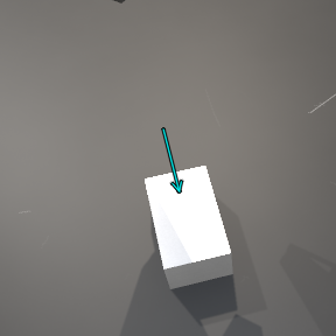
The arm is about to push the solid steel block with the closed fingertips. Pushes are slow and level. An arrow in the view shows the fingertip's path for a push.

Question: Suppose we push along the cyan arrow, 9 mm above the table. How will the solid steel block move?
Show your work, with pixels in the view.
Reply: The push goes from (163, 129) to (179, 191).
In the view, it goes mostly down.
The center of mass is at (188, 226).
The push's line passes through the center of mass.
Pushing down, through the center of mass, slides it with almost no turn.
Answer: It slides along with almost no turn.
